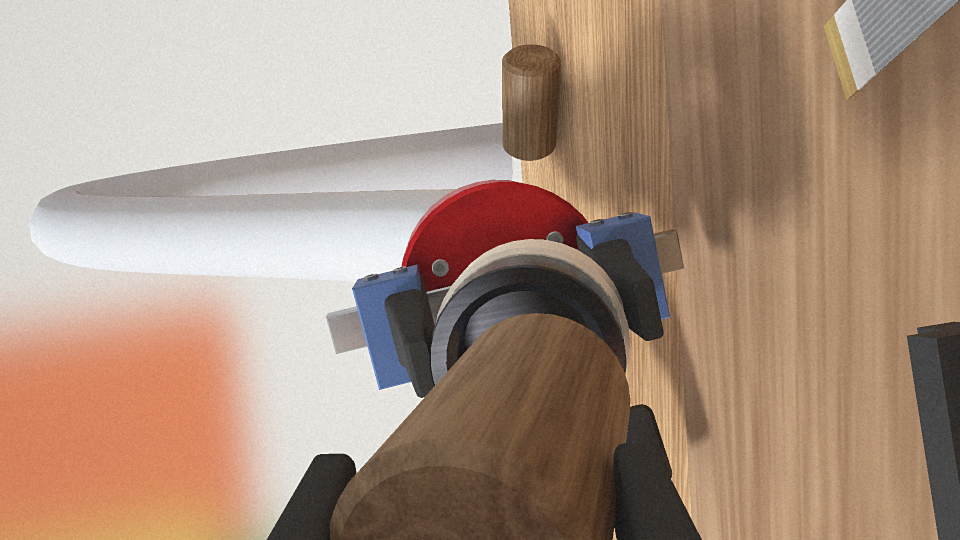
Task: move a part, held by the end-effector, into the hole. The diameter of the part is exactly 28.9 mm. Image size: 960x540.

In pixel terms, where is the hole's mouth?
(526, 362)
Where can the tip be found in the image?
(543, 394)
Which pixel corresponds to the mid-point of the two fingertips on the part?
(485, 488)
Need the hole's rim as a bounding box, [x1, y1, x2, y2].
[456, 293, 597, 429]
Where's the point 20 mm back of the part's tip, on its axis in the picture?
(520, 443)
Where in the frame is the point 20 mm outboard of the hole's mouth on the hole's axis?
(517, 397)
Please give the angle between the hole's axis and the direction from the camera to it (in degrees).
18
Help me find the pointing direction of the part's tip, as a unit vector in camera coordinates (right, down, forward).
[0.23, -0.19, 0.96]
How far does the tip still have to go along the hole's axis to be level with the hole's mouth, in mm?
27.1 mm
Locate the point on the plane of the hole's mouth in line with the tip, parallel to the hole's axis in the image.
(550, 347)
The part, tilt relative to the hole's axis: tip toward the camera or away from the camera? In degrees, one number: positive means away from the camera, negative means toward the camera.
-1
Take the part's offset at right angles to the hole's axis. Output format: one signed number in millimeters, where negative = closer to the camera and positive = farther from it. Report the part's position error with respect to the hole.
-4.2
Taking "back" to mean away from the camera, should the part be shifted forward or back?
back
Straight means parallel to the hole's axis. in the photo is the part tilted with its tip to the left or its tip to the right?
right
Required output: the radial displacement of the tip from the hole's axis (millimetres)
6.0
